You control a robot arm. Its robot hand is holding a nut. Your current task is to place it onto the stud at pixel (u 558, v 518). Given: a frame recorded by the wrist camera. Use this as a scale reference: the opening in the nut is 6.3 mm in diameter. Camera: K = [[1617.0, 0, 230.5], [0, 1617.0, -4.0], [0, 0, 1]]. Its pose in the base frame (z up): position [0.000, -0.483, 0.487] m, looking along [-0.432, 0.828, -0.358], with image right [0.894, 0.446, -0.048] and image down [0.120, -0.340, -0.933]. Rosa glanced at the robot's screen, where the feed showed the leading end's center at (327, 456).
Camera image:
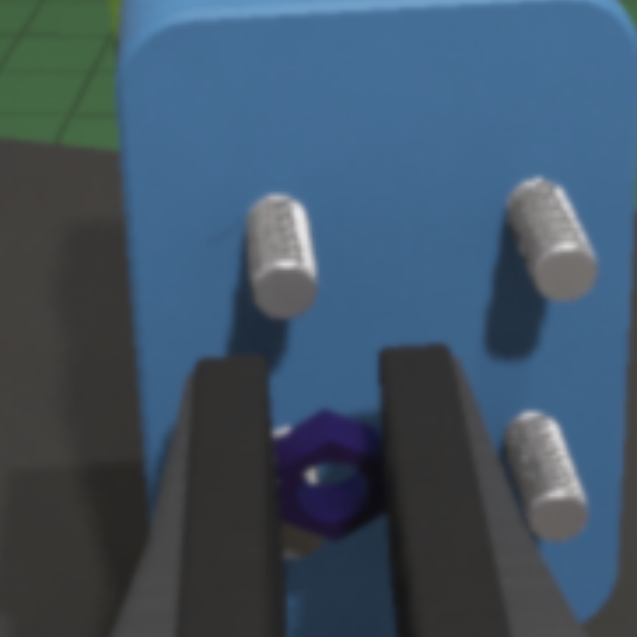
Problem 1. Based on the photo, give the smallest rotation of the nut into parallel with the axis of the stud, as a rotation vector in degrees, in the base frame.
[0, 0, 0]
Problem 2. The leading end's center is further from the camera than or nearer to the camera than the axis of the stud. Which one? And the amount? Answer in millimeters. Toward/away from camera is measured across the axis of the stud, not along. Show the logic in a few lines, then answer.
Leading end at (327, 456), stud at (558, 518)
Gap along the axis ≈ 1.1 mm
Pushed straight on, it lands at (326, 448)
Its miss has a component of 120.2 px nearer to the camera
Scale that way ≈ 8.74 px/mm
Offset = 120.2 / 8.74 = 13.8 mm
Answer: nearer, 13.8 mm
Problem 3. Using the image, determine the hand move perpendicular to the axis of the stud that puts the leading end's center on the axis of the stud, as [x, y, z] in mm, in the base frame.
[19.2, 10.5, -9.6]
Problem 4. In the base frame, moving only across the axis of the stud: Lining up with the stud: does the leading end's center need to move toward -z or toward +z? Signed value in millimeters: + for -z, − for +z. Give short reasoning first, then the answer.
Move to the right ≈ 19.5 mm, along [0.86, 0.47, 0.20]
Move further from the camera ≈ 13.8 mm, along [0.18, 0.10, -0.98]
z: 19.5 × 0.2 + 13.8 × -0.98 = -9.6 mm
Answer: 9.6
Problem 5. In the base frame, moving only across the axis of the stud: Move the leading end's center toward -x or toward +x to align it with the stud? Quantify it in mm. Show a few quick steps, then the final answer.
Move to the right ≈ 19.5 mm, along [0.86, 0.47, 0.20]
Move further from the camera ≈ 13.8 mm, along [0.18, 0.10, -0.98]
x: 19.5 × 0.86 + 13.8 × 0.18 = 19.3 mm
Answer: +x, 19.3 mm
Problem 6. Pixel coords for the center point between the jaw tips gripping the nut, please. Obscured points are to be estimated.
(330, 471)
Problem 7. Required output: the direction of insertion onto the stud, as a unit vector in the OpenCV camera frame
[-0.04, -0.36, 0.93]
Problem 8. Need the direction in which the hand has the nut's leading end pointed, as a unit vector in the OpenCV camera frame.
[-0.04, -0.36, 0.93]
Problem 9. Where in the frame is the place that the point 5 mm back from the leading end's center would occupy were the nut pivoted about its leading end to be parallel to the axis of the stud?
(333, 491)
